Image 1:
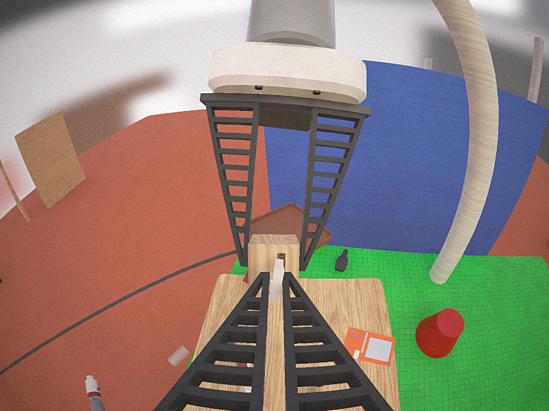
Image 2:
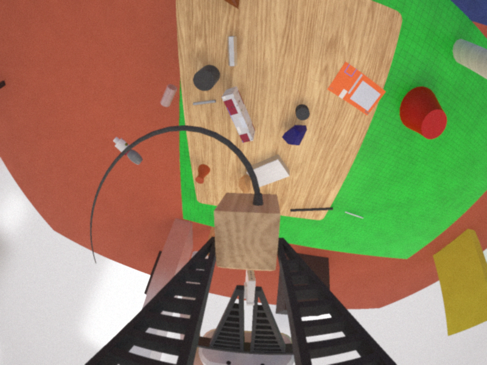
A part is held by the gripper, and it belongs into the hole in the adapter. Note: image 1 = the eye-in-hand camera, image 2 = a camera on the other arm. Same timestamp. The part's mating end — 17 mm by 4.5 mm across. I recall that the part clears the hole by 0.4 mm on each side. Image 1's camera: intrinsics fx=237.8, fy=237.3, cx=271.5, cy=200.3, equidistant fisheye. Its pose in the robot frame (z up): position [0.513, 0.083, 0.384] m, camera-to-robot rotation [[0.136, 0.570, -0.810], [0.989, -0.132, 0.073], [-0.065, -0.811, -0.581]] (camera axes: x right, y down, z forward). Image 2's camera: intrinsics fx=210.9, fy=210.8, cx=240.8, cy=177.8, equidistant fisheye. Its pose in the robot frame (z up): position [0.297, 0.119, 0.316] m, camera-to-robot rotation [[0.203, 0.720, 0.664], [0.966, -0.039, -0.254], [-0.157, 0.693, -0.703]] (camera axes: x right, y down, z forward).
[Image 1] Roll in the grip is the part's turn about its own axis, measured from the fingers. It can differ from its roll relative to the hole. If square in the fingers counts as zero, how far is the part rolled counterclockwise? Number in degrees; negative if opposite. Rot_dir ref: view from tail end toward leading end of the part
-10
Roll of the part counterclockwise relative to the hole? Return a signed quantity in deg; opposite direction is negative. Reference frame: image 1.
-10
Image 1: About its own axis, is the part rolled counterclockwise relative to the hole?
no
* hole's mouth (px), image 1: x=281, y=266
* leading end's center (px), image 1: x=277, y=272
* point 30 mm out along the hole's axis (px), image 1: x=282, y=284
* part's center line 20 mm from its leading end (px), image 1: x=276, y=284
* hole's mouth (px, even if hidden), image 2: x=255, y=259
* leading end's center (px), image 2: x=250, y=272
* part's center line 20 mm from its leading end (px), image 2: x=249, y=294
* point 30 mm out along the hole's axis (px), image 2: x=253, y=294
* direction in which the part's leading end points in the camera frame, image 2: [0.03, -0.98, -0.19]
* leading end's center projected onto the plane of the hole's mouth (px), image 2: x=251, y=259
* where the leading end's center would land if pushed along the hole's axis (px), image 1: x=277, y=266
